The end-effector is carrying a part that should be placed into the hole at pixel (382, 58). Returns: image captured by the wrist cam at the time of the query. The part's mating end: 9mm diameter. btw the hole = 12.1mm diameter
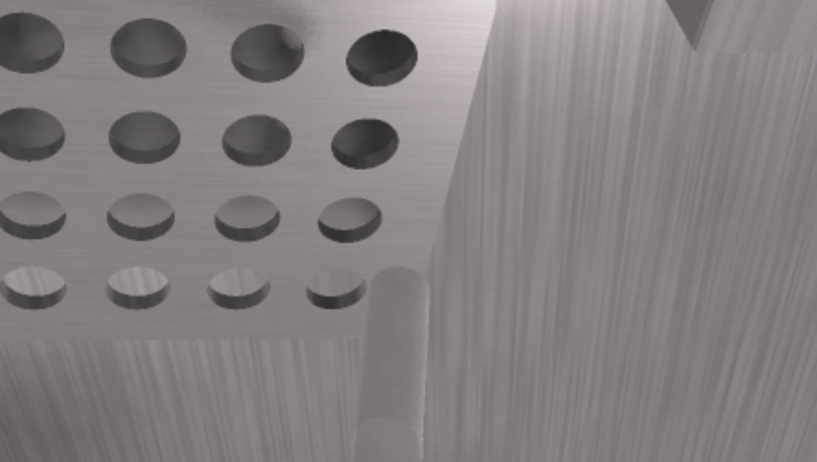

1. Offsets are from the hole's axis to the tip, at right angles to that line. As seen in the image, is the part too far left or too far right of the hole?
Too far left

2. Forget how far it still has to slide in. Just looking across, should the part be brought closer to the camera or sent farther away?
closer

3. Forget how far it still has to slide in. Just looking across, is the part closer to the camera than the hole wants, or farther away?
farther away

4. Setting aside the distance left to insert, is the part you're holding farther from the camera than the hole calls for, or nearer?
Farther

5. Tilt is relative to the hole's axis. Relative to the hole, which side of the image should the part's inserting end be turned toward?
Left
